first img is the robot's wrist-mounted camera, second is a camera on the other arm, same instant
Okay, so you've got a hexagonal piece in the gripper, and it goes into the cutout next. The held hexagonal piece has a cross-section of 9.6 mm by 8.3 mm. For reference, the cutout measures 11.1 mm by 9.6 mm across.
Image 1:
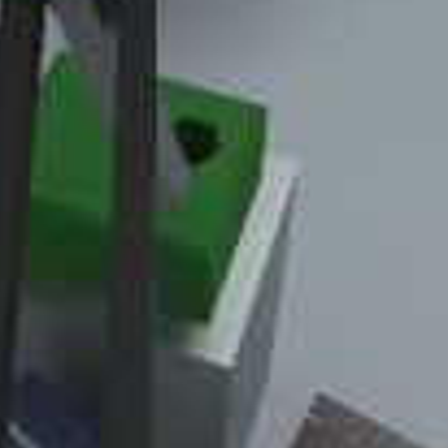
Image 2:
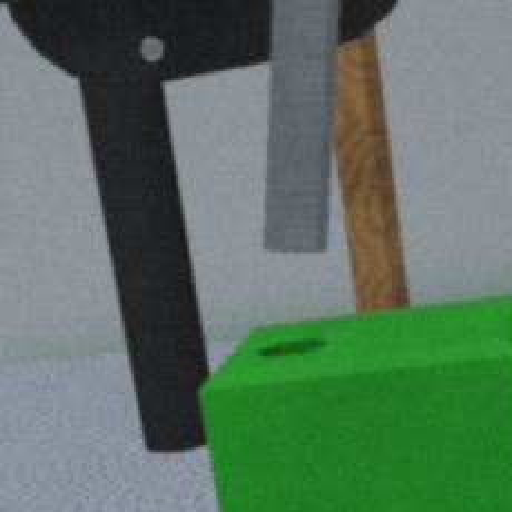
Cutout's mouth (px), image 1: [191, 141]
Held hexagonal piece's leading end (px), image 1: [163, 182]
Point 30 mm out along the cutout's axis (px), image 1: [191, 42]
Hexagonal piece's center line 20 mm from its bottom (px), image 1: [136, 119]
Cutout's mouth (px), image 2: [292, 347]
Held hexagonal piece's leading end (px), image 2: [295, 250]
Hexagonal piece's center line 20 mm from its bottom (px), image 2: [301, 109]
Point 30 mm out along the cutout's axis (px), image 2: [259, 129]
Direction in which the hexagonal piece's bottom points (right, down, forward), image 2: [-0.02, 0.96, 0.26]
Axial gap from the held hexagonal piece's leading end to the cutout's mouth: 11.3 mm
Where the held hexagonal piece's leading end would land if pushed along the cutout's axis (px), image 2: [306, 325]
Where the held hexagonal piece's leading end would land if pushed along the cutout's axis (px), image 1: [164, 215]
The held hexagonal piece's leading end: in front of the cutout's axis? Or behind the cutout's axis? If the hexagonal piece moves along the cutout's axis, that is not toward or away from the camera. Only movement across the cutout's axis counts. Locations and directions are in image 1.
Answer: In front
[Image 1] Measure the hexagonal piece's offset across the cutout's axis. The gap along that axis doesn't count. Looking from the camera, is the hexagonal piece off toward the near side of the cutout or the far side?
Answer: Near side
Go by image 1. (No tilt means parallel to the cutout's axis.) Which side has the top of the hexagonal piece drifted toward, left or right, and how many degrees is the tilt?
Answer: Left, 11°
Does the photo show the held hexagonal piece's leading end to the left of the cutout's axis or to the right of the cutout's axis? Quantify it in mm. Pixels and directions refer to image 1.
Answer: 4.8 mm left
